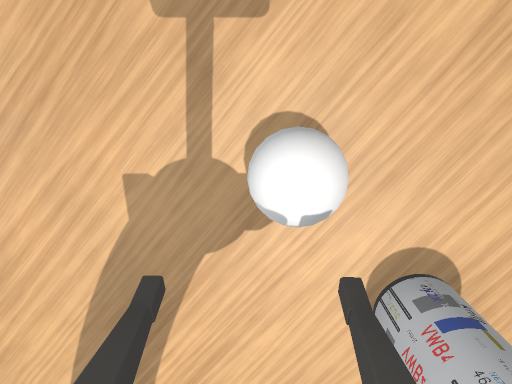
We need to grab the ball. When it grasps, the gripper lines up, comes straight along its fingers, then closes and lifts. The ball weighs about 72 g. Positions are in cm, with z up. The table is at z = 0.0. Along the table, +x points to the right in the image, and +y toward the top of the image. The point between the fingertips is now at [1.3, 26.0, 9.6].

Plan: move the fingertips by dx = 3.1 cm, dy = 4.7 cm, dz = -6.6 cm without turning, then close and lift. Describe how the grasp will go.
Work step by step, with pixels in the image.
Open fingertips: [240, 160] and [371, 160]
Their height above the table: 3.0 cm
Way in: clear.
The fingers overlap it by 3.3 cm from their tips.
Width at the pads: 6.0 cm
Once gripped, the pads press on it about 10° from head-on.
Weight: about 72 g
Center of mass: [297, 177]
The pads can hold that.
Answer: It's held firmly, and lifts cleanly.
